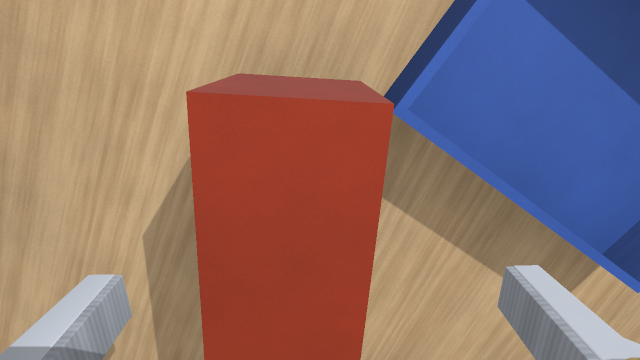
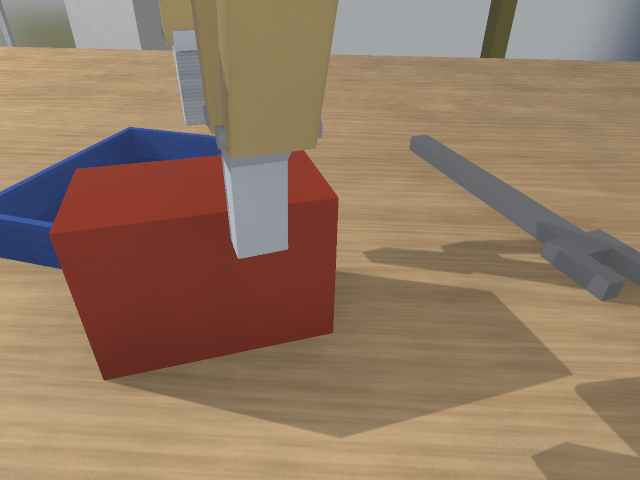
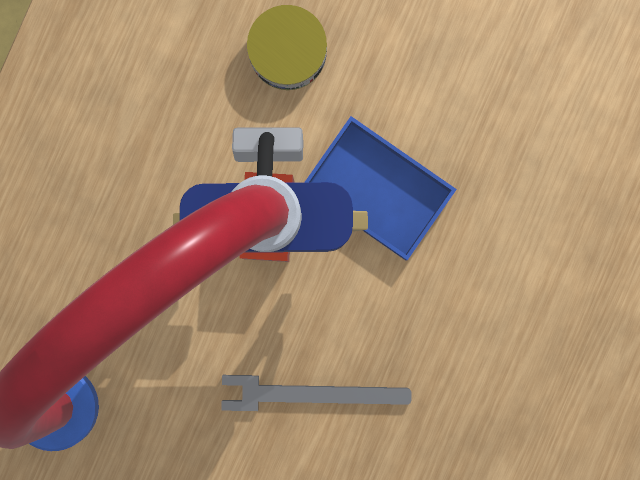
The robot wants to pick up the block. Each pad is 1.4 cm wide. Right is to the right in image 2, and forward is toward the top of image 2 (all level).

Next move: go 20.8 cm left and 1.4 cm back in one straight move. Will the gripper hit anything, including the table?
No.
